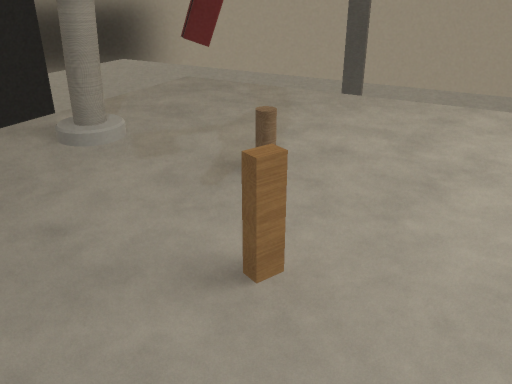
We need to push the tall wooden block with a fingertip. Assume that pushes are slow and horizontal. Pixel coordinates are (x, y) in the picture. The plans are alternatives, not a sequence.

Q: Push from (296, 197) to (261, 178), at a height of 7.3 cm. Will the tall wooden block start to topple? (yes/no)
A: yes

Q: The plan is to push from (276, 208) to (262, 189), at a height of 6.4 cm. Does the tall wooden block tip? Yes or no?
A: Yes
